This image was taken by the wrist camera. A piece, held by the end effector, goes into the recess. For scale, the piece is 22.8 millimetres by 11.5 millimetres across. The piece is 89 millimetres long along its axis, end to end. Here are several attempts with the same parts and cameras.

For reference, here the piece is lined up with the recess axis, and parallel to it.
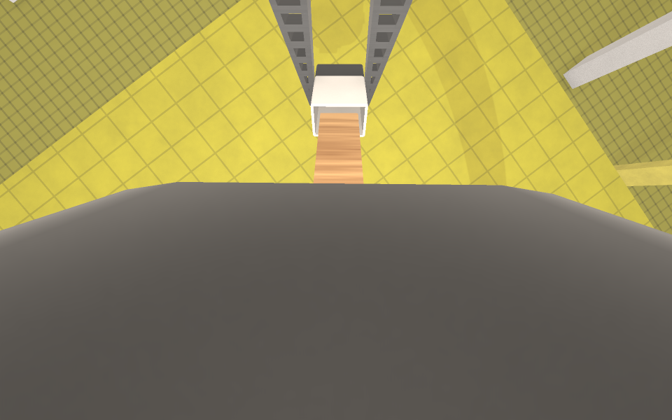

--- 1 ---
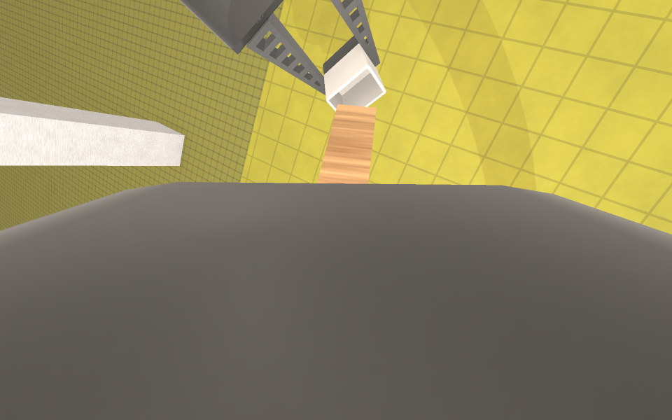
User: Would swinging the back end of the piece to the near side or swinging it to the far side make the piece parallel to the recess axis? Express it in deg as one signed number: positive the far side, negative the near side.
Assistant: -1.2

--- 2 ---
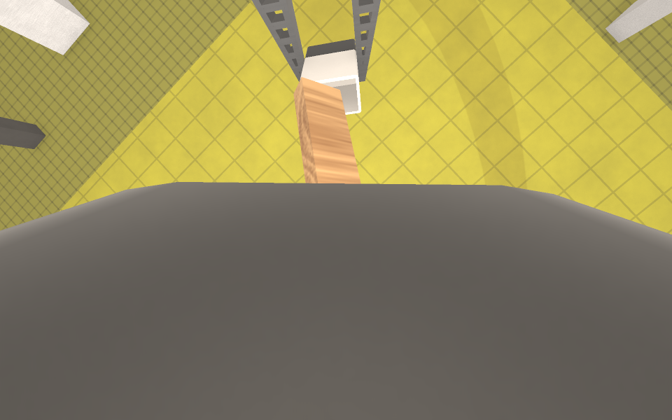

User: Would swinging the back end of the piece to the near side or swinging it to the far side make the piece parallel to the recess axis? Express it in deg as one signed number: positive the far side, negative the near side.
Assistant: -17.0

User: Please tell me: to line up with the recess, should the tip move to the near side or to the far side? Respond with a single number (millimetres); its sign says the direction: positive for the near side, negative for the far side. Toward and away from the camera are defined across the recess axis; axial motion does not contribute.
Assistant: -7

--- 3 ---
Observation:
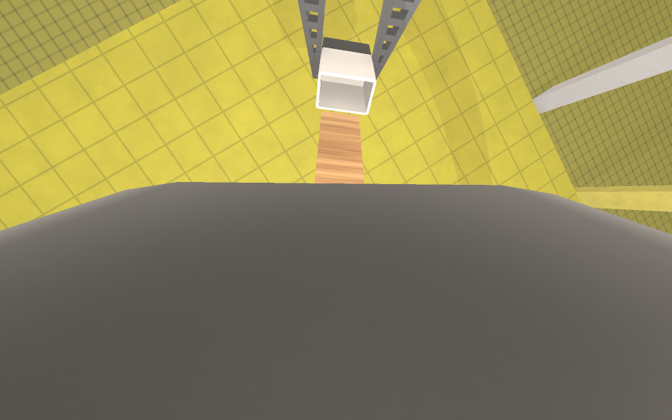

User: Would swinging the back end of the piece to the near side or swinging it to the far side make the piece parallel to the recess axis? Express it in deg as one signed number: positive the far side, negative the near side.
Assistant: 0.0

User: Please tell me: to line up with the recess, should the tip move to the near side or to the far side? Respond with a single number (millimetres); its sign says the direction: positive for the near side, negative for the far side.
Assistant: 12

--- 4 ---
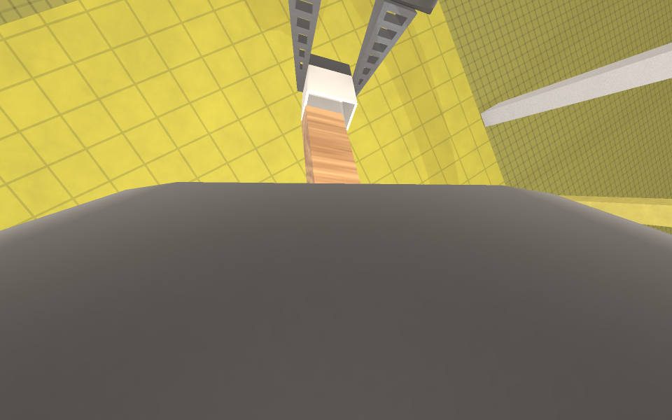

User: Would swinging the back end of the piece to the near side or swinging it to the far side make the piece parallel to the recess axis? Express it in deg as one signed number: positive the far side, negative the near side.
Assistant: -1.4

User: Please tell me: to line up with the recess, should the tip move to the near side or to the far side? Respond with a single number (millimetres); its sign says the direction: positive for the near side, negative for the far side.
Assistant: -7

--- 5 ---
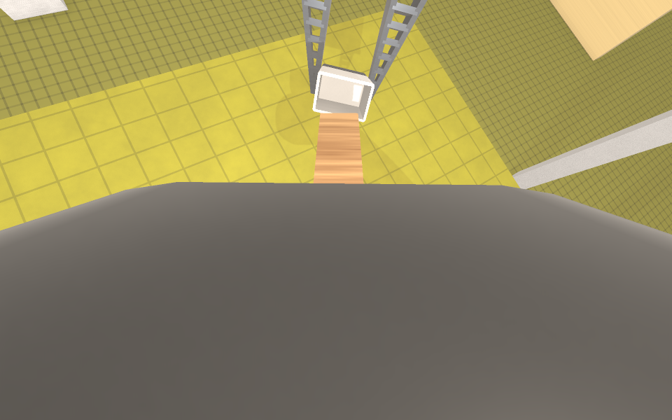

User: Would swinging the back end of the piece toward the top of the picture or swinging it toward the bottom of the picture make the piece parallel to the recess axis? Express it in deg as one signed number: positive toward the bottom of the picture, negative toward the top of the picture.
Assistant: -16.9

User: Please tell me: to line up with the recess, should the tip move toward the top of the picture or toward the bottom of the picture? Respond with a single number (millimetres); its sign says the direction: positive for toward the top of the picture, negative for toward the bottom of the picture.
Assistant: 13

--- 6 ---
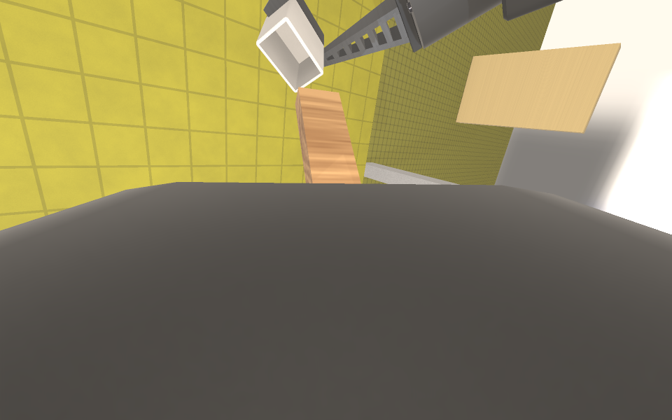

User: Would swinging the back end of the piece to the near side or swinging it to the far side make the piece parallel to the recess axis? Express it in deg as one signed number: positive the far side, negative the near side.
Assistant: -9.5

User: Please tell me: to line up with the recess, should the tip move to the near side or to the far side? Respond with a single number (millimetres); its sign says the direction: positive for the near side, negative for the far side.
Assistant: 9

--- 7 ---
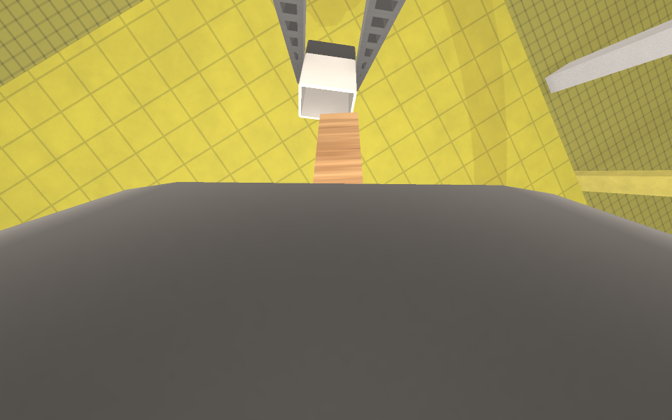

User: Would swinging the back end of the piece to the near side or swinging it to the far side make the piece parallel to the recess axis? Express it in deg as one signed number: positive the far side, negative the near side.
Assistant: 4.5

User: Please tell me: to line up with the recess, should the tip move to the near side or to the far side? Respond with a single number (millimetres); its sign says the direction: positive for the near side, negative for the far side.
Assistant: 7
